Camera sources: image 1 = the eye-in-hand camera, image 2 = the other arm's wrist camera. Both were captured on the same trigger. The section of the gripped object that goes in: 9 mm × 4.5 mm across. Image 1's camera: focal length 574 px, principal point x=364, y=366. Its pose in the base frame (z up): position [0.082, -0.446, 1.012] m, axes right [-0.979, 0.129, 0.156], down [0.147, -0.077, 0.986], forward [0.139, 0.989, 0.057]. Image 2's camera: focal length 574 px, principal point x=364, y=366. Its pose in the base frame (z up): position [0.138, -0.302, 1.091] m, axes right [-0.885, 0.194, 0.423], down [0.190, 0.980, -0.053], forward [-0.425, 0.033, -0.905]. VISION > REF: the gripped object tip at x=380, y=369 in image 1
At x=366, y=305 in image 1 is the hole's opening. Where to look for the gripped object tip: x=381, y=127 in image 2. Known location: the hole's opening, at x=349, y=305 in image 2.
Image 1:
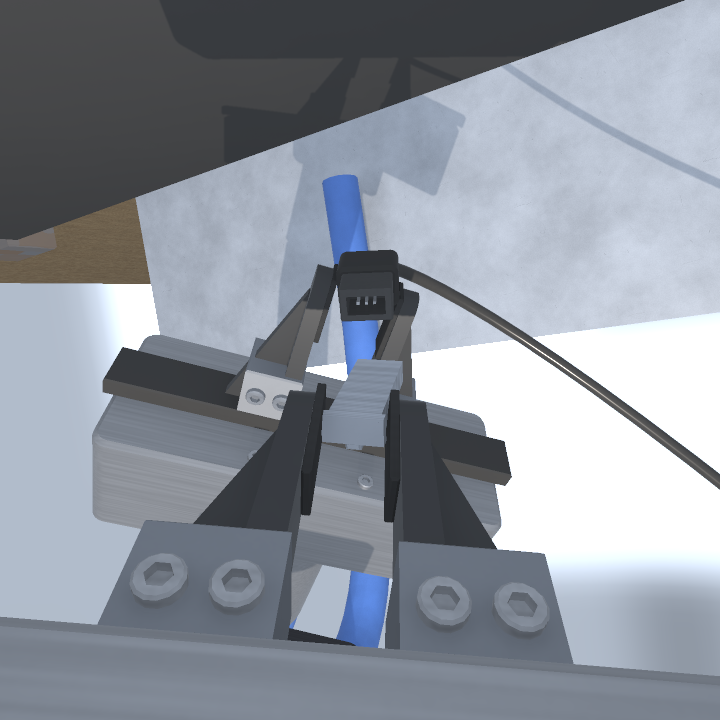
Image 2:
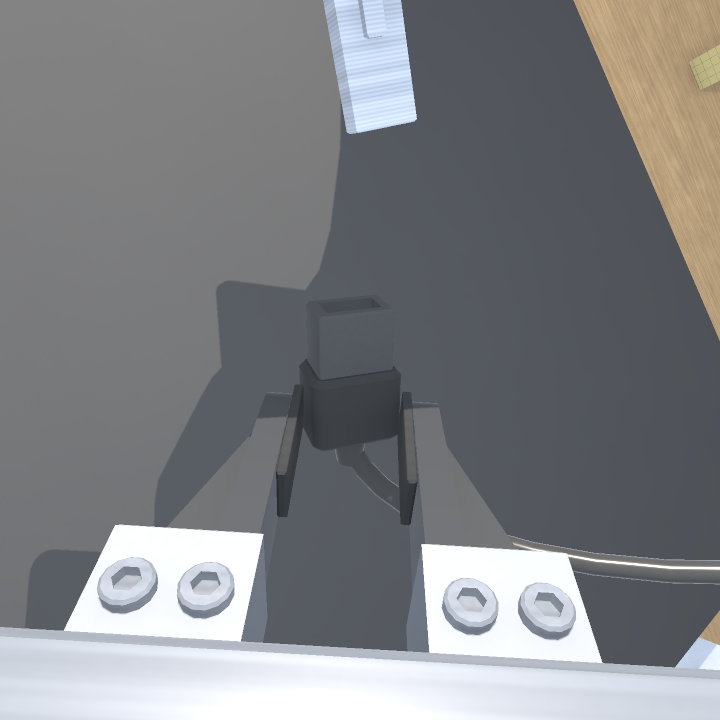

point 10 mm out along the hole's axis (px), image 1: x=364, y=324
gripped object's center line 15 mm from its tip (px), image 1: x=364, y=405
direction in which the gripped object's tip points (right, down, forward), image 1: [0.22, -0.41, 0.88]
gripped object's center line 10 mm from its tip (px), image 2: x=369, y=48
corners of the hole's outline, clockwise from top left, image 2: x=318, y=303, x=371, y=297, x=381, y=306, x=326, y=313
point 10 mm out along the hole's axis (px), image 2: x=350, y=243
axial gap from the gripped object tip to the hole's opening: 27 mm
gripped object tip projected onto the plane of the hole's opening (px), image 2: x=377, y=306
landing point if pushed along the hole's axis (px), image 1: x=383, y=312

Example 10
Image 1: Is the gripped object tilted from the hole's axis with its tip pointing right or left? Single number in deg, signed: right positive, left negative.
10

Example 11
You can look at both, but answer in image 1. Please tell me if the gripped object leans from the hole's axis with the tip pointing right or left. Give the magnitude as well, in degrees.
10° right

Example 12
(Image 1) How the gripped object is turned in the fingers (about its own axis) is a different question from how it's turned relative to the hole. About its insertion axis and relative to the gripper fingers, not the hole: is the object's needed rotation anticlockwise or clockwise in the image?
clockwise

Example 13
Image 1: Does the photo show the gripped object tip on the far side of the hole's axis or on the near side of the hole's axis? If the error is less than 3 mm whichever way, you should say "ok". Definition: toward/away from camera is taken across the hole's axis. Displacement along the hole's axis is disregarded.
ok

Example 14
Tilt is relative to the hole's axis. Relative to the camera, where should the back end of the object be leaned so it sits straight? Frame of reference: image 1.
Away from the camera

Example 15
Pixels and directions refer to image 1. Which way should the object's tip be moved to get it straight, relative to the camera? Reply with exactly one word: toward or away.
toward

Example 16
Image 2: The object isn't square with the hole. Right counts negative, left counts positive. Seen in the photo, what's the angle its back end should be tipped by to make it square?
-11°

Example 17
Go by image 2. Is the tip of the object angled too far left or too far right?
Too far right
